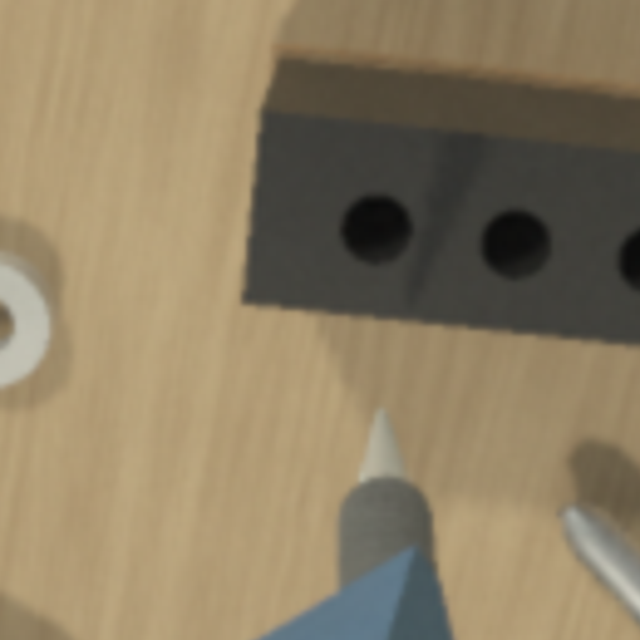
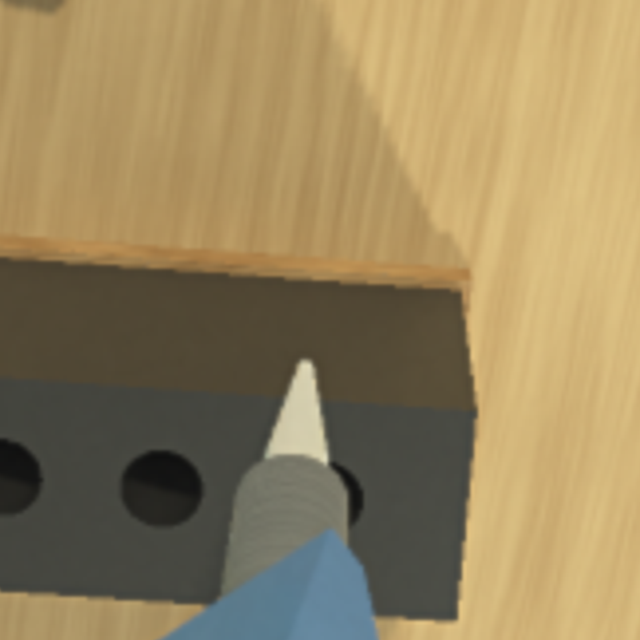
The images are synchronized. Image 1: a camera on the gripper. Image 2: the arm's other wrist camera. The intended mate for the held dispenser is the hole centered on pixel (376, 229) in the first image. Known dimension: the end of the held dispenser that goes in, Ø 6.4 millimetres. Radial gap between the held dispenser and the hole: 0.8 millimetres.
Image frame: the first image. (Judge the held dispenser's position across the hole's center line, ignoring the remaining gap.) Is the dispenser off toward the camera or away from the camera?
away from the camera
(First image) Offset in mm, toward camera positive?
-17.4 mm
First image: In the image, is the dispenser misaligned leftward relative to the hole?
No
